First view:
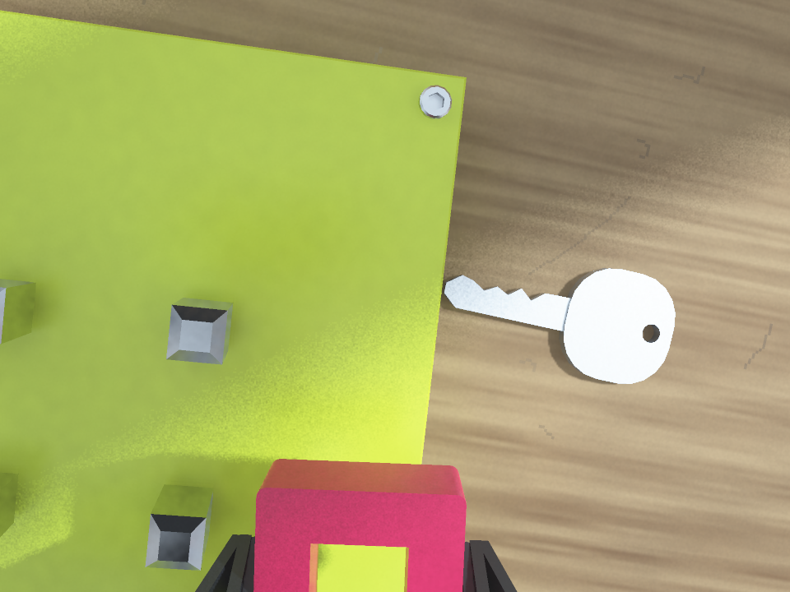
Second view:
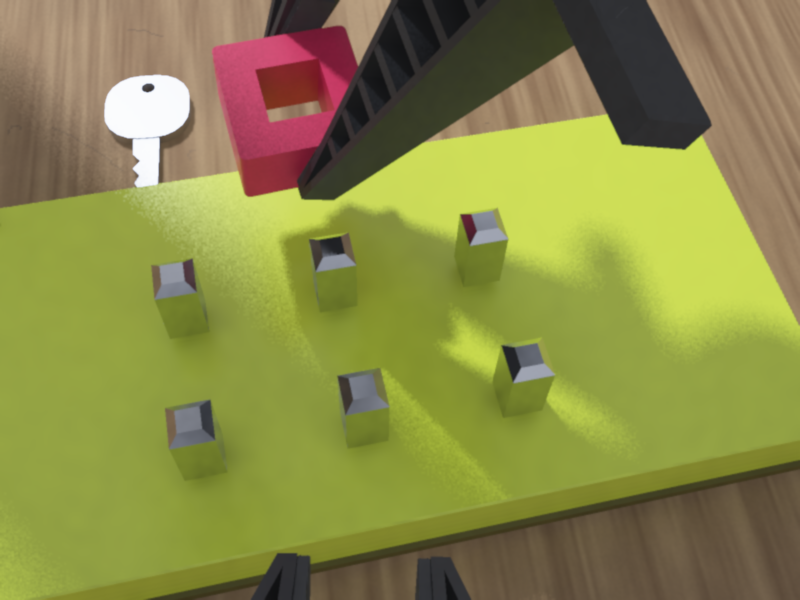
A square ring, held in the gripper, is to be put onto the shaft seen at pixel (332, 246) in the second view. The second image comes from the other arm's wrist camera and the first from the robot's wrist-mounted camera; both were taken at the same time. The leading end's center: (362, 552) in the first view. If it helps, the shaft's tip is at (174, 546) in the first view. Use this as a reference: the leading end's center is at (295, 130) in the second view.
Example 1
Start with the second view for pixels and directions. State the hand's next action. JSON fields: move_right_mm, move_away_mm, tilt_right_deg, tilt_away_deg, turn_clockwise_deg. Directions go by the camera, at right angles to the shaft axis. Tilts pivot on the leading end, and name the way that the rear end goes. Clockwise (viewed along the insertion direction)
{"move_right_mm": 5.5, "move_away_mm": -28.9, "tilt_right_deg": -3, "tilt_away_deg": 7, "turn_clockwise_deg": 4}
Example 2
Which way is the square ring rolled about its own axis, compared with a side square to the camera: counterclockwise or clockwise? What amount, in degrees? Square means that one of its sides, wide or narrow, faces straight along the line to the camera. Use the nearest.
12° counterclockwise
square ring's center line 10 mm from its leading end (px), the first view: (359, 578)
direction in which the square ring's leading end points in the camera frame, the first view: [0.00, -0.09, 1.00]
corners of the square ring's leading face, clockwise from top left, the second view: (217, 90), (342, 68), (376, 172), (245, 199)
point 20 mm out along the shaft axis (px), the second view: (327, 187)
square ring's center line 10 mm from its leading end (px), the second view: (295, 103)
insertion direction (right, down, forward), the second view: [-0.02, 0.52, 0.85]
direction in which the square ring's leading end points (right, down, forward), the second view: [-0.09, 0.41, 0.91]
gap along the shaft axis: 5 mm
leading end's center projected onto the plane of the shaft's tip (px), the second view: (297, 145)
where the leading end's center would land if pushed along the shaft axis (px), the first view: (359, 541)
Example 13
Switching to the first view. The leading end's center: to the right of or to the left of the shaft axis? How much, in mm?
29 mm right
